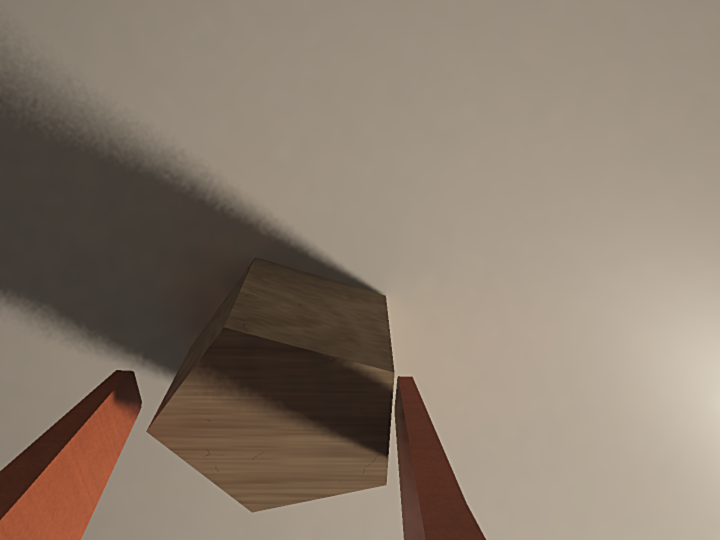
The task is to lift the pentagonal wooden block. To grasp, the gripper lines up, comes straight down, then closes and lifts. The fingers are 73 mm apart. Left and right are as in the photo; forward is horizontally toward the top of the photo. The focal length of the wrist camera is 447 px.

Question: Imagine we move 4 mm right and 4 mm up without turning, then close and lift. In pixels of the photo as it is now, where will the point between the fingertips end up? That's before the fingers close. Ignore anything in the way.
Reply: [279, 401]

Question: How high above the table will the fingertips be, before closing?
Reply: 23 mm

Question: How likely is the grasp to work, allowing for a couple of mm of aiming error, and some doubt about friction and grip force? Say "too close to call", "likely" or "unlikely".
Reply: likely
